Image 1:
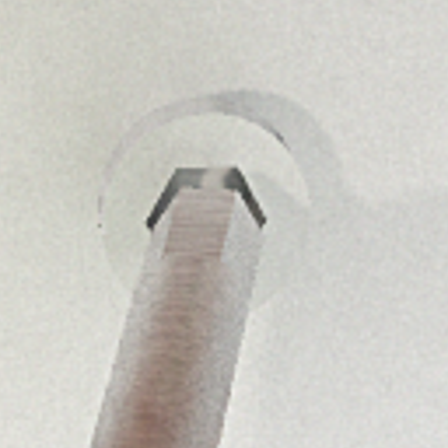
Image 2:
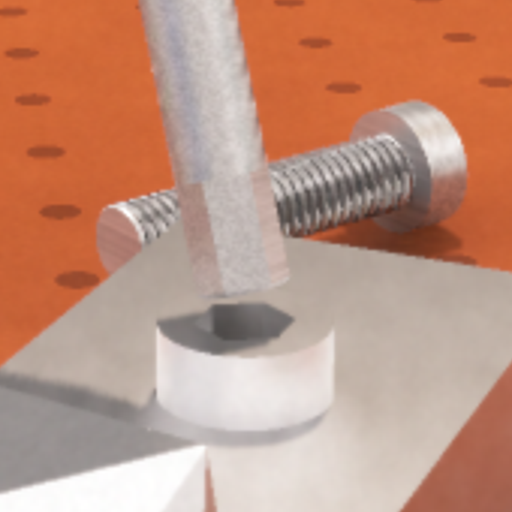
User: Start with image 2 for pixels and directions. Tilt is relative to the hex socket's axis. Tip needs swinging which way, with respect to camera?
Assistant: Away from the camera.
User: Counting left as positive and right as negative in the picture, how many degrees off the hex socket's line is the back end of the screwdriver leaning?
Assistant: 12°
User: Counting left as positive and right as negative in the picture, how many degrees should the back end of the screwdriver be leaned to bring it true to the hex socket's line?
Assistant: -12°
